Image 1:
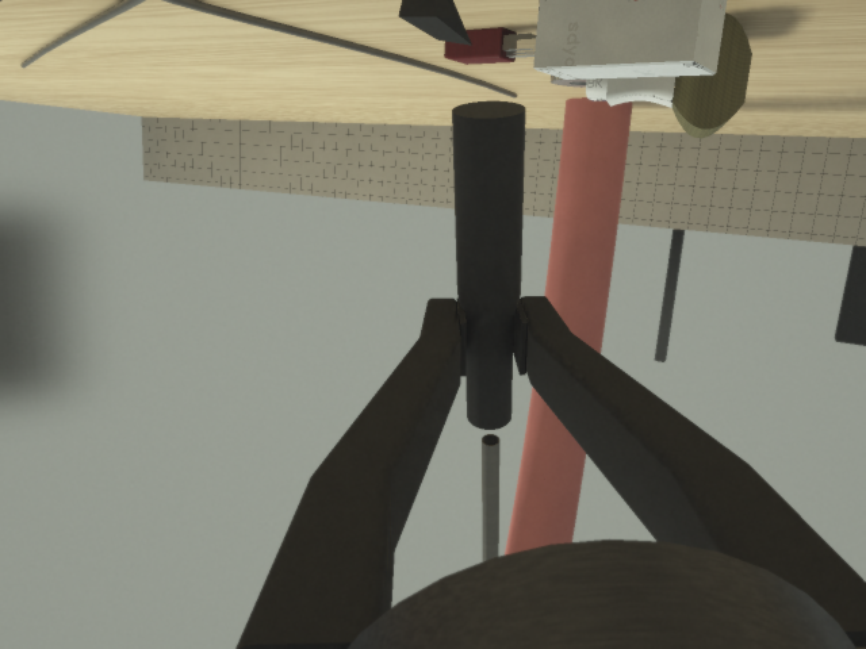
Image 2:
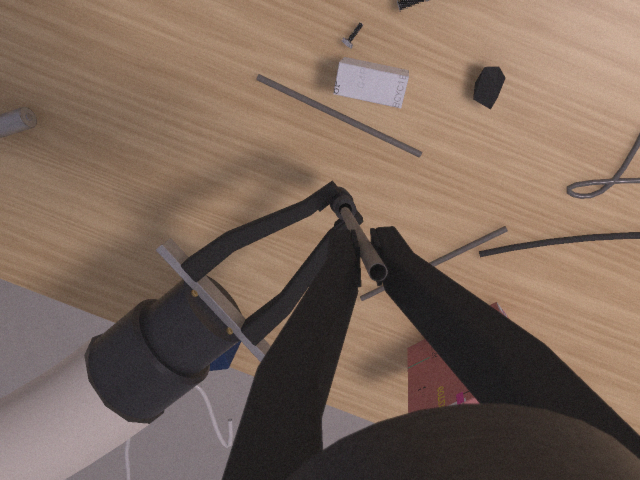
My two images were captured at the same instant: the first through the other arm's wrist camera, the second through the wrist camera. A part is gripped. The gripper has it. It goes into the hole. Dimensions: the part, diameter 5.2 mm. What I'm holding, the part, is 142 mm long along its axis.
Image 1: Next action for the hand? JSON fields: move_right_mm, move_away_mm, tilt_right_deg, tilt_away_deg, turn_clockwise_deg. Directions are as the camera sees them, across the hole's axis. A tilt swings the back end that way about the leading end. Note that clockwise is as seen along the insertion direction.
{"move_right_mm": -0.4, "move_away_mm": 0.6, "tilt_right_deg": 0, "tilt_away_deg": 0, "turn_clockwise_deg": 0}
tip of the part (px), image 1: x=490, y=439
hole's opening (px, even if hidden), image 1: x=489, y=415
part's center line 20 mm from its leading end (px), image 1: x=490, y=491
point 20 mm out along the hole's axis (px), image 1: x=489, y=469
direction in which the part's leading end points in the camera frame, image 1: [-0.04, -0.86, -0.51]
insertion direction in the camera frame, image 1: [-0.04, -0.86, -0.51]
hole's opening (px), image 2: x=345, y=209
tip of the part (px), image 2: x=345, y=211
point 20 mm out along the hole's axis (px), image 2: x=347, y=213
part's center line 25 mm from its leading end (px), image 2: x=348, y=217
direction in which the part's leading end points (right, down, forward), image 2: [-0.01, -0.17, 0.99]
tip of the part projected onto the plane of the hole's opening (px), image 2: x=344, y=210
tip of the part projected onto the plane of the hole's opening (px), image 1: x=490, y=416
